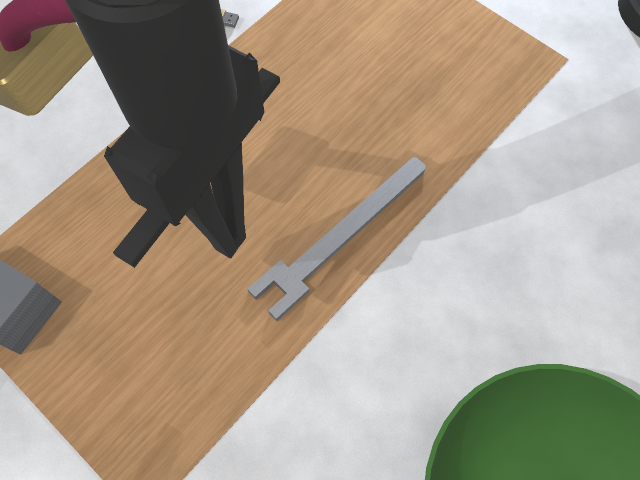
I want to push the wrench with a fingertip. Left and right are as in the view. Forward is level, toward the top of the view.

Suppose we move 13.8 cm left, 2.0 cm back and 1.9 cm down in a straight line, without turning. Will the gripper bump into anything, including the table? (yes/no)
yes
